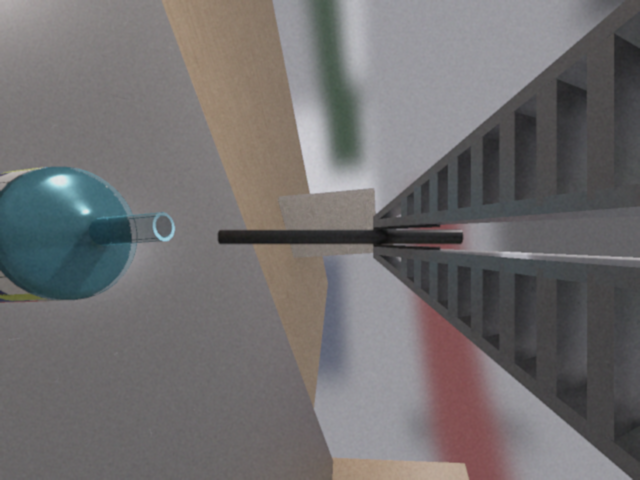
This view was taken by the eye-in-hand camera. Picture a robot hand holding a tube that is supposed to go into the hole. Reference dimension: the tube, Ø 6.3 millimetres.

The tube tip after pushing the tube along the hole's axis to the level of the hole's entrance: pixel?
[165, 241]

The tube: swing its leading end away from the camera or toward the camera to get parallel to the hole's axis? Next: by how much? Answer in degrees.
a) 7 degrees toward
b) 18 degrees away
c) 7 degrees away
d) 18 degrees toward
c

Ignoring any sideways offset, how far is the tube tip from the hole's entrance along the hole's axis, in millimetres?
26 mm

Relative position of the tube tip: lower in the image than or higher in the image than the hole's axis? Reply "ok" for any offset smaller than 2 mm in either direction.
lower

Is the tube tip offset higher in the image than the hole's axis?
no

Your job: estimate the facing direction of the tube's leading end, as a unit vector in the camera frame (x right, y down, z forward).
[-1.00, 0.00, 0.02]

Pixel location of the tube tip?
[220, 237]

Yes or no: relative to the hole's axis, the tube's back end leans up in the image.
no

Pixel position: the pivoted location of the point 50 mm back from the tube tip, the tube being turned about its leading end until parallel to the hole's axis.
[336, 228]

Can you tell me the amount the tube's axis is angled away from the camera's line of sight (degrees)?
67 degrees

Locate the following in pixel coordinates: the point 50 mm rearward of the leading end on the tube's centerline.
[337, 237]
